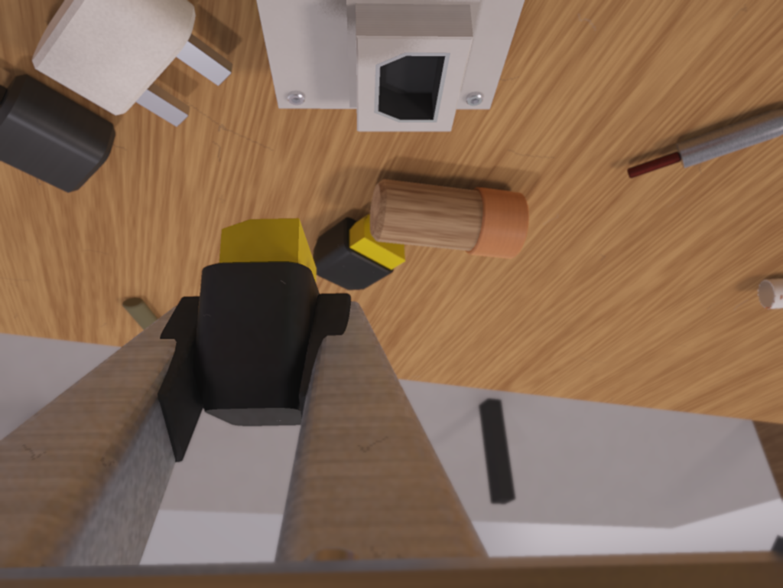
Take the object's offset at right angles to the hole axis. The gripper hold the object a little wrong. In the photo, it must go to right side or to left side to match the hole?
Right side
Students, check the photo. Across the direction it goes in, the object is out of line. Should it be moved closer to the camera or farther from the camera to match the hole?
Farther
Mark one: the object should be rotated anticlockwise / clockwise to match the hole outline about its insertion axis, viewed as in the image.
clockwise
